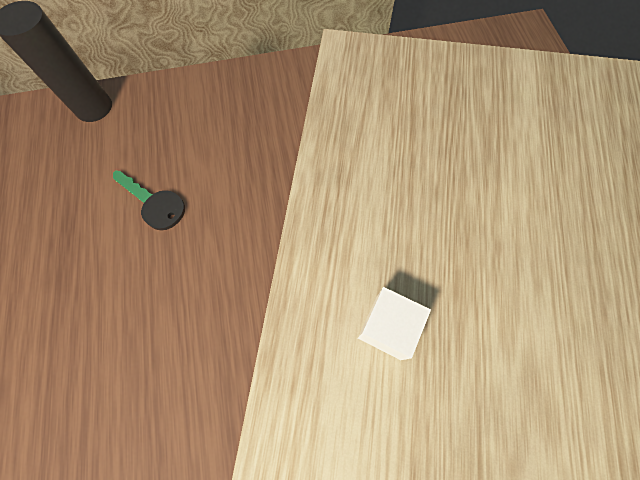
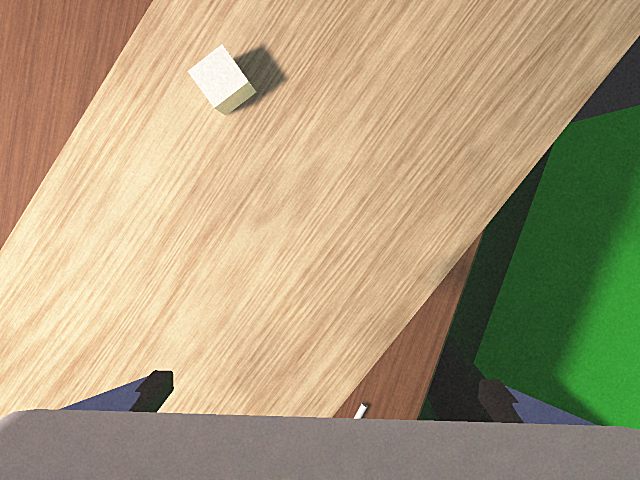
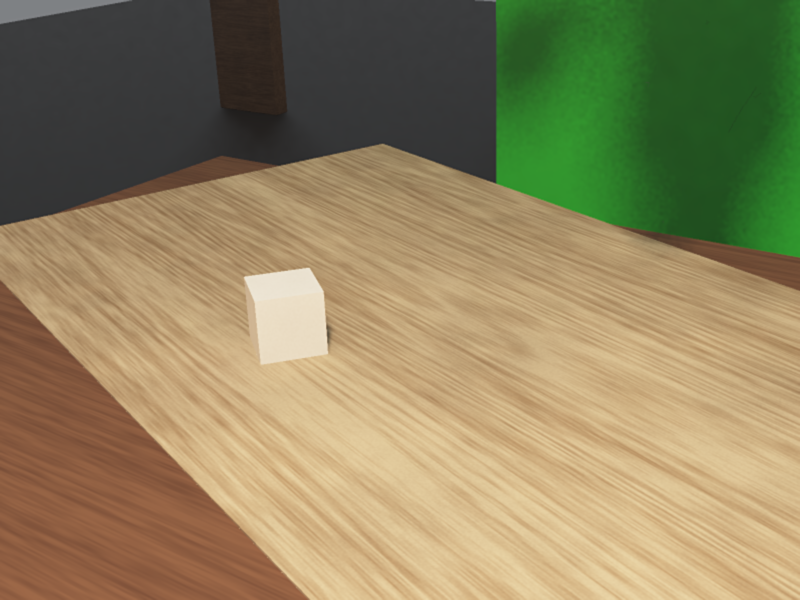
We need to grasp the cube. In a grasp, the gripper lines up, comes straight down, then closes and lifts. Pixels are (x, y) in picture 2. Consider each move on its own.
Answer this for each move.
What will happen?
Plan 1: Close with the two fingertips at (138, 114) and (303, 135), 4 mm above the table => The fingers miss it, and close on air.
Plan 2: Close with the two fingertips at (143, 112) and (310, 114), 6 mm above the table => It slips out as the fingers close.
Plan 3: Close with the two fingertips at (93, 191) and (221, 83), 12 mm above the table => A finger hits the cube on the way in.
